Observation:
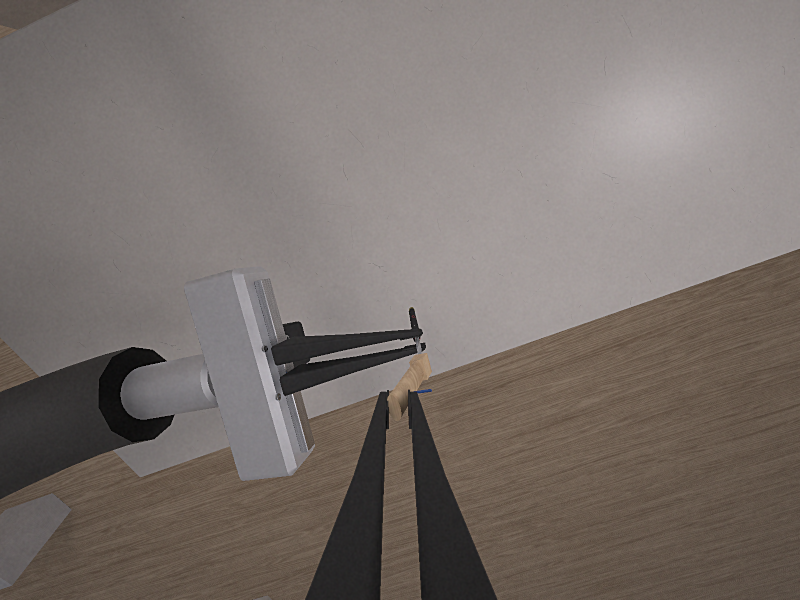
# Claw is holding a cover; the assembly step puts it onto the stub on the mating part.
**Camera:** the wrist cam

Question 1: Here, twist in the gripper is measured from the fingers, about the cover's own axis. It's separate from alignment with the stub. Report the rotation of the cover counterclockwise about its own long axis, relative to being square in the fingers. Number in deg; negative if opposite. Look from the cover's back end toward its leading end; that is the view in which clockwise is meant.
15
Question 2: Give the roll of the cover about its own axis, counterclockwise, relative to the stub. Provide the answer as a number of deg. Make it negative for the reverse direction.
11
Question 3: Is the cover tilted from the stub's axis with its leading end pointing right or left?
right
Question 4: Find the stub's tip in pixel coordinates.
[419, 350]
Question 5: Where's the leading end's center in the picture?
[423, 363]
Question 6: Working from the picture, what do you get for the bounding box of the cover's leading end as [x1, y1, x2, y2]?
[414, 352, 432, 374]
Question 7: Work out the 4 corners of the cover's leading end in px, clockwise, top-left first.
[414, 354], [427, 352], [432, 371], [419, 374]
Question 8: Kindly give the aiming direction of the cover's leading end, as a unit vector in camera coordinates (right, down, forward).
[0.28, -0.18, 0.94]
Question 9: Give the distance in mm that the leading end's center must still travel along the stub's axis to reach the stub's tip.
25.5 mm
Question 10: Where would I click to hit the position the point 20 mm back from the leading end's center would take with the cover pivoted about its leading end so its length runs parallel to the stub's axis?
[425, 376]
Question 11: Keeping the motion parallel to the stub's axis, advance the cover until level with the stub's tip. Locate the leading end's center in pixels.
[420, 350]
